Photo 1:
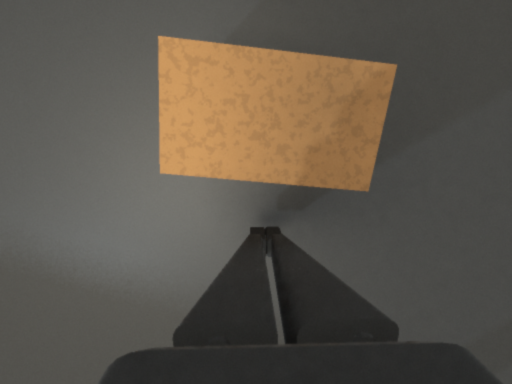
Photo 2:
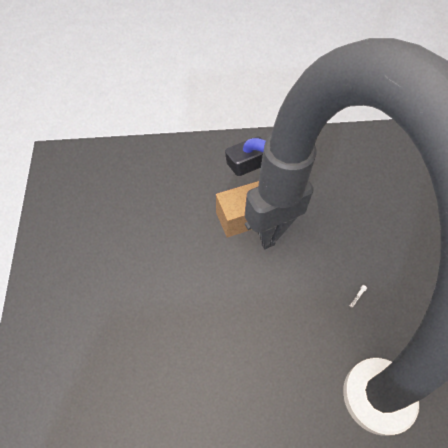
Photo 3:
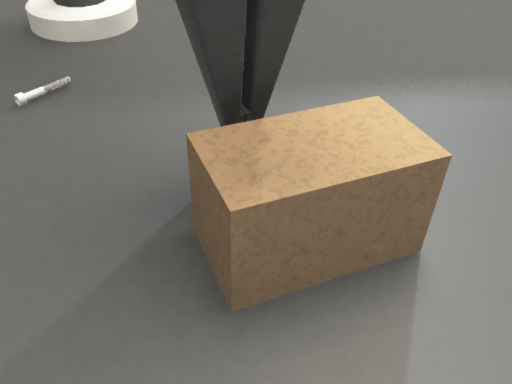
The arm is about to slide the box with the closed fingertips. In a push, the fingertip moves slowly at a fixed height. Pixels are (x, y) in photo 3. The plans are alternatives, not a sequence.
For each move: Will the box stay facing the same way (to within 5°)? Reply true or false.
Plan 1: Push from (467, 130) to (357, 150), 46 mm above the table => true
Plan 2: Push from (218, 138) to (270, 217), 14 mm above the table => false
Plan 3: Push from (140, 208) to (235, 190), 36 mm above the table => true
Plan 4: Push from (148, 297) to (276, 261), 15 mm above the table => false
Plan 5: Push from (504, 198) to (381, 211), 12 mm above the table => true
